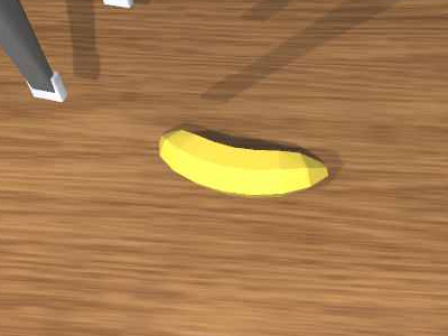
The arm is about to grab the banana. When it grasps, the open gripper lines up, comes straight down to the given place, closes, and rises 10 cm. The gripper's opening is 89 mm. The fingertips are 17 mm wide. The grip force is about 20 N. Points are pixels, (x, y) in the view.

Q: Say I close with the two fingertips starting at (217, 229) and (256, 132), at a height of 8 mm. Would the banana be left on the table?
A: No
